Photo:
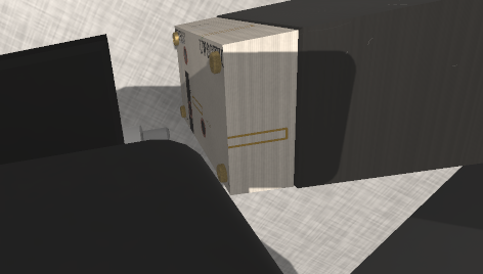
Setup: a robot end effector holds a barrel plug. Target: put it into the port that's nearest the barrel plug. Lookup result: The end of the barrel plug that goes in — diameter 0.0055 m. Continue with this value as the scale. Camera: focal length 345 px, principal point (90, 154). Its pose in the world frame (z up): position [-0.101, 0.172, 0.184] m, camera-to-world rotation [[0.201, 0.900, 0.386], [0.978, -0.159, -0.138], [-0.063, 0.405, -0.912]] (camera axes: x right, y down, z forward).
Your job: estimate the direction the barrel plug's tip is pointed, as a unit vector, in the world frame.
[-0.05, 0.99, 0.14]
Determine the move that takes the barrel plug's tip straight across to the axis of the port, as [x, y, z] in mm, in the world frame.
[-0.1, 0.0, 0.0]
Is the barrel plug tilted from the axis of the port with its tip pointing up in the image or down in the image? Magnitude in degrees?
0°
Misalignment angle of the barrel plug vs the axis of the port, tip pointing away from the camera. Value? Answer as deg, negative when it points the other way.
-8
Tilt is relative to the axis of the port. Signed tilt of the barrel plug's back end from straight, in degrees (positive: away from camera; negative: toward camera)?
+8°
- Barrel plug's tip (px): (169, 133)
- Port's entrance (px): (203, 127)
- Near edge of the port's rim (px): (204, 127)
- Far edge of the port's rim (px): (201, 127)
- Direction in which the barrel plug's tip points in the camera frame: [0.95, -0.14, -0.28]
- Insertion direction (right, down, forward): [0.98, -0.16, -0.14]
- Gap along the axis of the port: 13.5 mm
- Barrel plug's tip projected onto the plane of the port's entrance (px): (203, 127)
